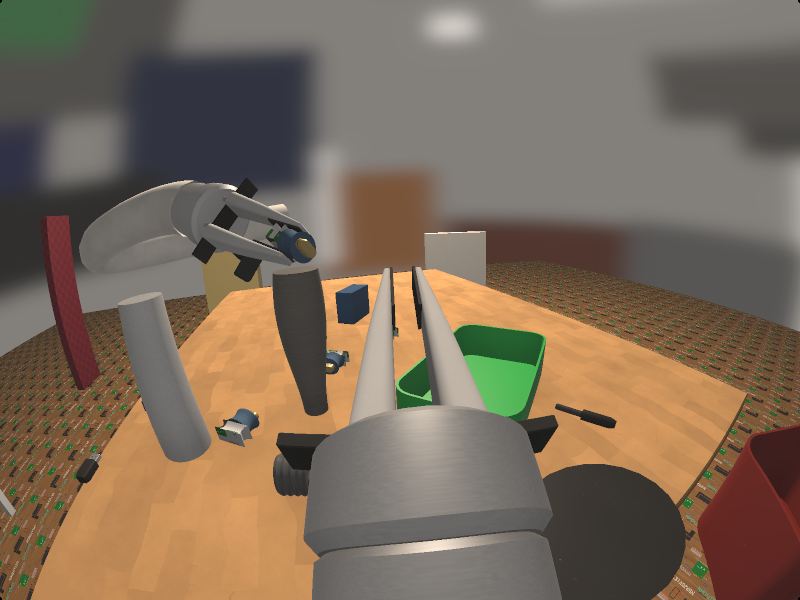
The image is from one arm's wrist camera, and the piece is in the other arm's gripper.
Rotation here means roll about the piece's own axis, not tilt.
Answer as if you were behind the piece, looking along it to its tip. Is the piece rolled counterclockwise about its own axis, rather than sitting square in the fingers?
yes
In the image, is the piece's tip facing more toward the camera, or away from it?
toward
